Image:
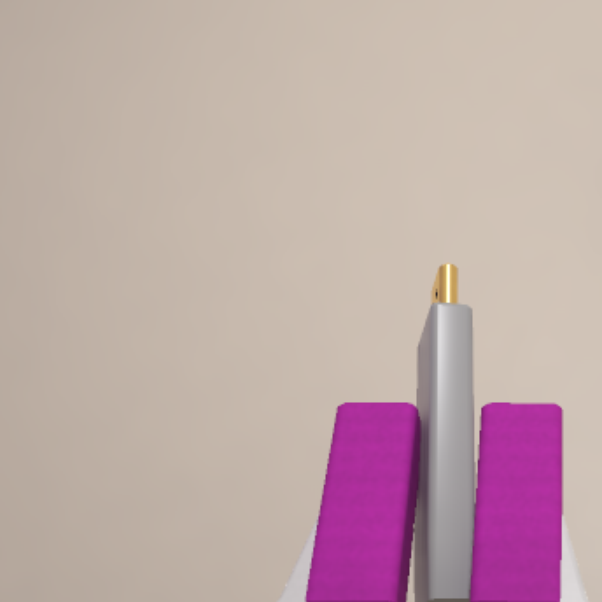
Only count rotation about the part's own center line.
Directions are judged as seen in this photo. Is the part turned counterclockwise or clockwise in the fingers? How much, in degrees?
clockwise, 15°
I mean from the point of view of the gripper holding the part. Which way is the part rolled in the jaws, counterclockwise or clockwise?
clockwise
